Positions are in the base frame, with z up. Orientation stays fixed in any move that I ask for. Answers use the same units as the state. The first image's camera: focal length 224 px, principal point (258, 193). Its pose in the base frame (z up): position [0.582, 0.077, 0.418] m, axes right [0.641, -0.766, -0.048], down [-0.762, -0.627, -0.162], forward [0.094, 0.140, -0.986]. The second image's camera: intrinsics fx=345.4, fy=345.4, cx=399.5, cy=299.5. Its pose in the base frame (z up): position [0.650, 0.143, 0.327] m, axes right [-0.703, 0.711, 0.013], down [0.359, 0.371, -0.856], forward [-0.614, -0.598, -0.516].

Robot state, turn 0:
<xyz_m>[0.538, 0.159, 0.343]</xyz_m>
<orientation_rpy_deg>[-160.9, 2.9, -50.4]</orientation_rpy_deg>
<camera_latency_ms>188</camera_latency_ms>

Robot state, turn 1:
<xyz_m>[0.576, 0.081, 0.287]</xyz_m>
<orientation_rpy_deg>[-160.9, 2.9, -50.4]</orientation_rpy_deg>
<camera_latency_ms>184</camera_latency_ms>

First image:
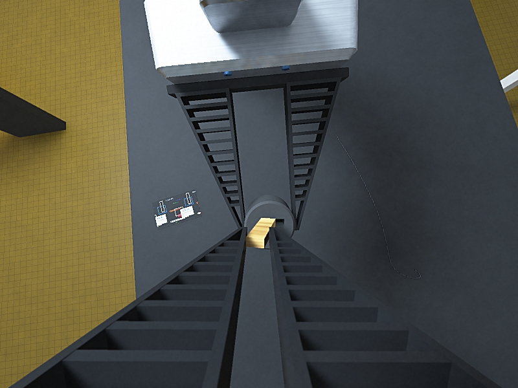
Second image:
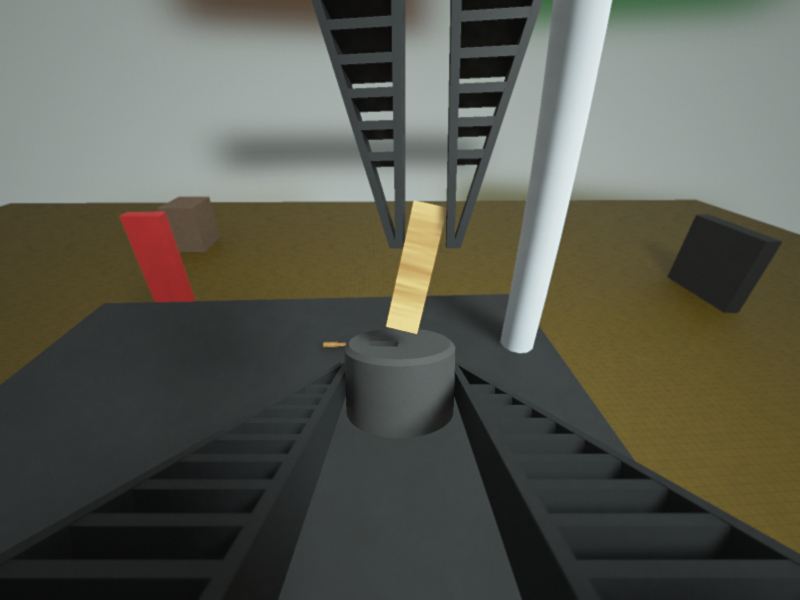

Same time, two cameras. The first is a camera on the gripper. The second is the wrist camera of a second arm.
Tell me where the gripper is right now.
[0.576, 0.081, 0.287]
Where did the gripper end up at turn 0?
[0.538, 0.159, 0.343]
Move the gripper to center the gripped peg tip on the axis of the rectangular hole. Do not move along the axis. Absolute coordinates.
[0.578, 0.074, 0.286]
